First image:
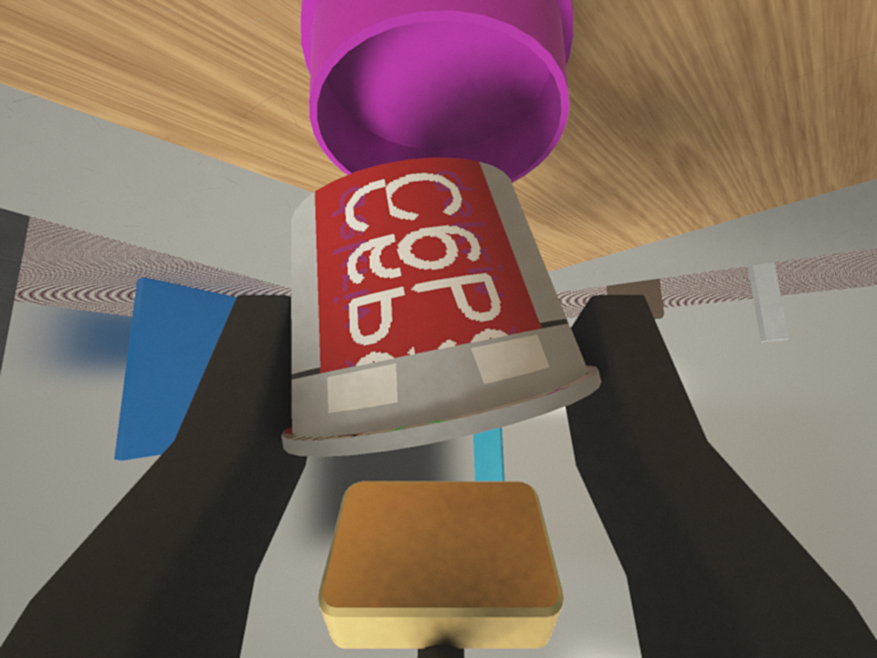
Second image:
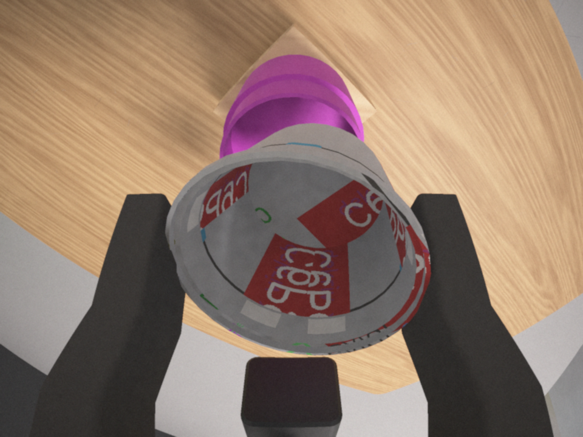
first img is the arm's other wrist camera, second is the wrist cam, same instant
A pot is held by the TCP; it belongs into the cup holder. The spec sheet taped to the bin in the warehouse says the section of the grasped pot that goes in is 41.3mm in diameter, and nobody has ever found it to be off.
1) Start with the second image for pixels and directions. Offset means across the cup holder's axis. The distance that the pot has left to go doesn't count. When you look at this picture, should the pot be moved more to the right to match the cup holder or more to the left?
left
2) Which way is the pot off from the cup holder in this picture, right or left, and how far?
Right, 6.8 mm
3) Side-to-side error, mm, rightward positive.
6.8 mm
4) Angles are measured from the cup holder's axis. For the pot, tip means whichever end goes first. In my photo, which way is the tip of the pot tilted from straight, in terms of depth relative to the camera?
Away from the camera
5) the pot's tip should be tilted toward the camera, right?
yes
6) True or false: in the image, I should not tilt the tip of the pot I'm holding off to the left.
False
